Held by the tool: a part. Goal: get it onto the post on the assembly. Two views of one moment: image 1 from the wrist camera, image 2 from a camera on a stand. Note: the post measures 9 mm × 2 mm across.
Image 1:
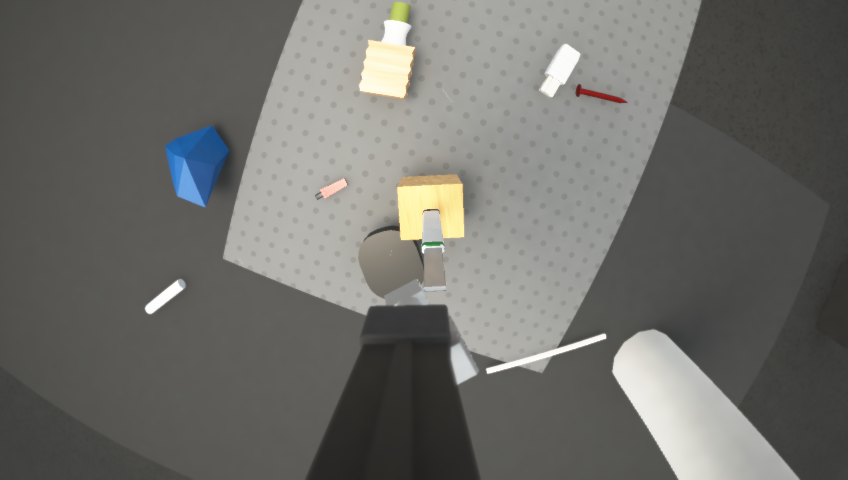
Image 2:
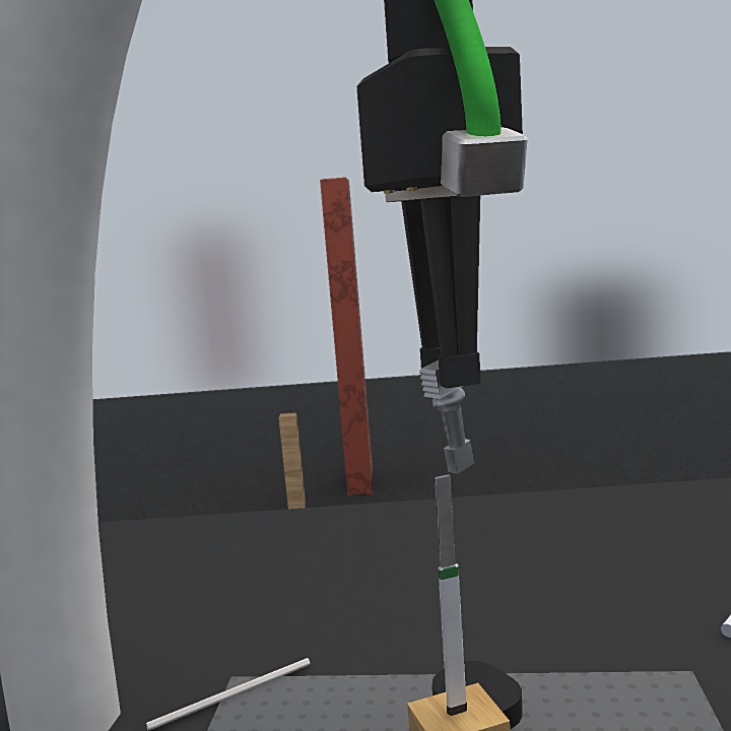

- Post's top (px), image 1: (435, 289)
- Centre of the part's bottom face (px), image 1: (404, 294)
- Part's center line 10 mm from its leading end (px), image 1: (407, 304)
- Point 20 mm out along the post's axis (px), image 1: (436, 312)
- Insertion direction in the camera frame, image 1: [0.01, -0.27, 0.96]
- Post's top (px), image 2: (442, 476)
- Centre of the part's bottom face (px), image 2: (461, 467)
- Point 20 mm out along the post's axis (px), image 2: (440, 440)
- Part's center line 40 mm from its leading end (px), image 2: (448, 399)
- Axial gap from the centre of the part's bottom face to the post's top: 2.4 mm
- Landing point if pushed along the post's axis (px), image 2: (461, 472)
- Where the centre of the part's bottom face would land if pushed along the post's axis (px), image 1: (405, 292)

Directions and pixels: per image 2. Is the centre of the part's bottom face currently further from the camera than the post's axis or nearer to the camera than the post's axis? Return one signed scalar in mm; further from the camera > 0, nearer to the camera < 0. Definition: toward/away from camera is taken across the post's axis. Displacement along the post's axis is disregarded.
5.1

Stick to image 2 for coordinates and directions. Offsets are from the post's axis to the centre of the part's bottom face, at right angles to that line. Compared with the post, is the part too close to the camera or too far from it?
Too far

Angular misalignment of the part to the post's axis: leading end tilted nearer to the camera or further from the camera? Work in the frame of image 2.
Further

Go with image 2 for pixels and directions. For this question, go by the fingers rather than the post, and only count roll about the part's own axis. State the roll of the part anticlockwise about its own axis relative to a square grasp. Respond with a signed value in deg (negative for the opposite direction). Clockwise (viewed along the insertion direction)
25

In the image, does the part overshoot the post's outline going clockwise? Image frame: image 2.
No.

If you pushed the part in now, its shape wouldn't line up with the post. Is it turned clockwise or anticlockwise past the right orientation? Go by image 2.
It's turned anticlockwise past it.

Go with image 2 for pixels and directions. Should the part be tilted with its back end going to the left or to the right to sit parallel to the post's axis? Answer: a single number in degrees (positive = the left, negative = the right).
-6
